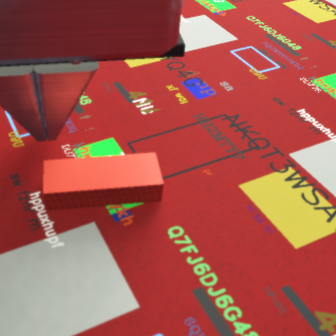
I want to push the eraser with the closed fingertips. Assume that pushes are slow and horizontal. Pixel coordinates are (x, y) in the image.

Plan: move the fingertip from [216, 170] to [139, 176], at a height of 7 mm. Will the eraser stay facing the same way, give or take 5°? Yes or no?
Yes
